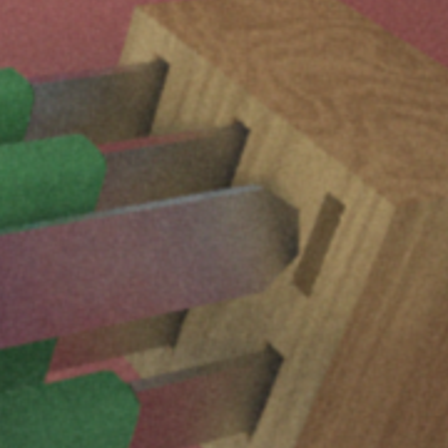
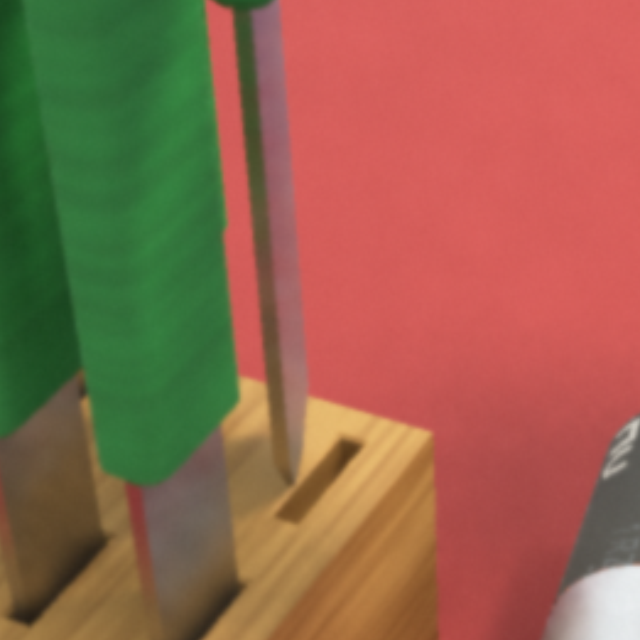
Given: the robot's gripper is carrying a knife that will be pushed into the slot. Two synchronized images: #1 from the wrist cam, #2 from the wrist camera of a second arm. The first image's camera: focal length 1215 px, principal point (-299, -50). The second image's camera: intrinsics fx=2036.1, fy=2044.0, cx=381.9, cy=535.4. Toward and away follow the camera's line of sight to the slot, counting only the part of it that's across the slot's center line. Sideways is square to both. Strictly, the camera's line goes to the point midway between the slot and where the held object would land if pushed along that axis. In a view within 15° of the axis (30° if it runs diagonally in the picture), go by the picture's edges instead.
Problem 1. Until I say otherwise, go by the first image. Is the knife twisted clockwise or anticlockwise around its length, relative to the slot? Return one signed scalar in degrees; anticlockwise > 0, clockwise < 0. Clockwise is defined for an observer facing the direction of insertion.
21
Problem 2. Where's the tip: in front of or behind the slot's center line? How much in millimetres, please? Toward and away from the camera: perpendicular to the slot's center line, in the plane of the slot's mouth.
2.5 mm behind
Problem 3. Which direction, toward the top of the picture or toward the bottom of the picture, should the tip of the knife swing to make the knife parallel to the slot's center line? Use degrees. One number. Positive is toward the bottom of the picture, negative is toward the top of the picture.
0
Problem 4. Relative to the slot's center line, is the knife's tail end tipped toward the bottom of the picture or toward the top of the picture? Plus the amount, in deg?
0 deg
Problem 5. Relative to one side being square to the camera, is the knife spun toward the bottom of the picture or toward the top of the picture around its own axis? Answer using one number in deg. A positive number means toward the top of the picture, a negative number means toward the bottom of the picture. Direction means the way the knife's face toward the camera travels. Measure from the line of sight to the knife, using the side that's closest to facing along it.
-26
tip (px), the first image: (297, 230)
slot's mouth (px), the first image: (315, 245)
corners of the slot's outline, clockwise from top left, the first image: (324, 191), (343, 206), (306, 299), (288, 283)
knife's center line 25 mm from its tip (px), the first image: (172, 255)
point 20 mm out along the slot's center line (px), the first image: (215, 265)
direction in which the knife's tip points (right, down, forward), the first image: [0.94, -0.07, 0.33]
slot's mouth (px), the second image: (319, 477)
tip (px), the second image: (295, 468)
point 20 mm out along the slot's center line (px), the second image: (310, 357)
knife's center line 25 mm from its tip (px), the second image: (282, 317)
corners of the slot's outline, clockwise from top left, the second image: (339, 434), (364, 442), (297, 522), (272, 513)
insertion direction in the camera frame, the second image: [0.04, 0.76, 0.65]
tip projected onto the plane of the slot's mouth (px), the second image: (295, 469)
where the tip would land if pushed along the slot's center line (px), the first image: (297, 230)
